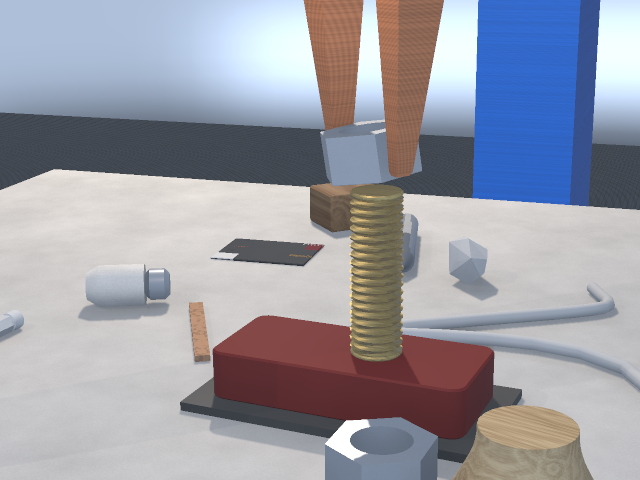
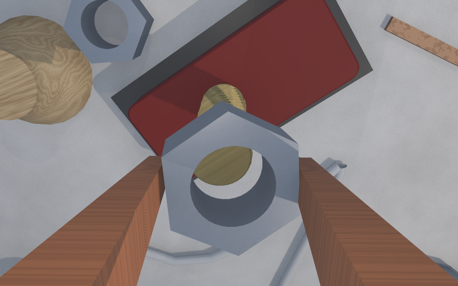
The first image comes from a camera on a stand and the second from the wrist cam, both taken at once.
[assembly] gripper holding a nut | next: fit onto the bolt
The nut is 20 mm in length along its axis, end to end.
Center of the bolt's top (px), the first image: (376, 190)
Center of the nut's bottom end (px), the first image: (373, 174)
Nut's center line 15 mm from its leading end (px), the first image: (368, 140)
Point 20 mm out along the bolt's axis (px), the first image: (377, 144)
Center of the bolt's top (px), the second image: (219, 157)
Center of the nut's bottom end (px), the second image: (226, 165)
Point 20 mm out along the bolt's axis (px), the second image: (217, 182)
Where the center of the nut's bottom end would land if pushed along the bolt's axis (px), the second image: (226, 157)
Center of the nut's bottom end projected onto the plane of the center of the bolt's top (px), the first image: (373, 189)
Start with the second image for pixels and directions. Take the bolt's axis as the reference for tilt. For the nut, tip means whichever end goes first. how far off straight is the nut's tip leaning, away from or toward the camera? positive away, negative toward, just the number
+6°
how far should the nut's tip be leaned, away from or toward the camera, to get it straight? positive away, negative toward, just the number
-6°
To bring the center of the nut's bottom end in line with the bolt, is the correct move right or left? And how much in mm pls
Left, 2.6 mm
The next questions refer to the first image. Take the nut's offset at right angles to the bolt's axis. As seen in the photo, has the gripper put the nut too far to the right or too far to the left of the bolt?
It has put it too far to the left.
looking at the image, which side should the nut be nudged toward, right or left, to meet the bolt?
right
